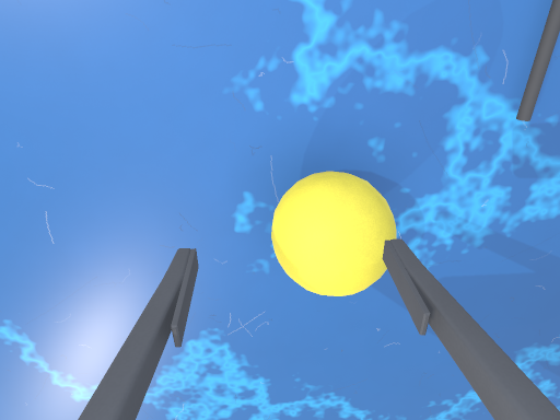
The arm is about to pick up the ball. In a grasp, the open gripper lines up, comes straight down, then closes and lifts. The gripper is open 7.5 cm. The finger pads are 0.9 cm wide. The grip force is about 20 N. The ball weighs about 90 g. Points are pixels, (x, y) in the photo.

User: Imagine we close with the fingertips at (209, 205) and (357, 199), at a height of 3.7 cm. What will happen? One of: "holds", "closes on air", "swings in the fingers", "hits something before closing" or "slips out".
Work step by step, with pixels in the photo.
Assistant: Way in: a finger hits the ball at (369, 230).
Answer: hits something before closing
